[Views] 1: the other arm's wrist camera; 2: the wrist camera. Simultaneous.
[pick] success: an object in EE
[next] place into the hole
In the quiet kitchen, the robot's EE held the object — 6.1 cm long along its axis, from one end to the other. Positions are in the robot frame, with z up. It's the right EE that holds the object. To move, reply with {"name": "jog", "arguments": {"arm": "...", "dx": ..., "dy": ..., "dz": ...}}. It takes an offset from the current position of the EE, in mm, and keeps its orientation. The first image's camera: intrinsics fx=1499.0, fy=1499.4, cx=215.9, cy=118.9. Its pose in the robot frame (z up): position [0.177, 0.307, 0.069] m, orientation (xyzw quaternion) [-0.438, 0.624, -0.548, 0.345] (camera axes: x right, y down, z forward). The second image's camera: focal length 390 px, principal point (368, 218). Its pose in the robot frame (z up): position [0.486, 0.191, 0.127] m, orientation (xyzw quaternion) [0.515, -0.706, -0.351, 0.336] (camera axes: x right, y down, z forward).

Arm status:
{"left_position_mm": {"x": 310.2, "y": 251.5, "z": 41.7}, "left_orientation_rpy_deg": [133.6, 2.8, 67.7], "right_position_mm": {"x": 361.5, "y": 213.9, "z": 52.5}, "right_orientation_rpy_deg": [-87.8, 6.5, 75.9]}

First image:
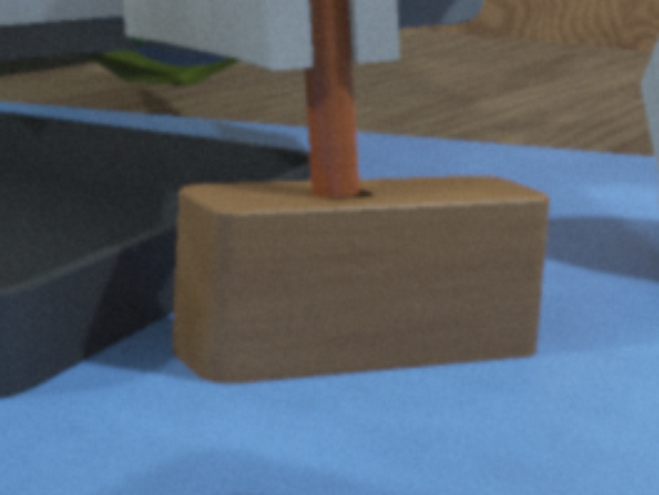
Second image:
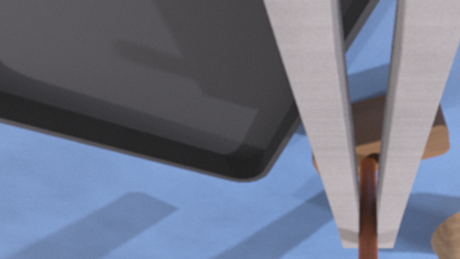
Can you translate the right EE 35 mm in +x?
{"name": "jog", "arguments": {"arm": "right", "dx": 35.0, "dy": 0.0, "dz": 0.0}}
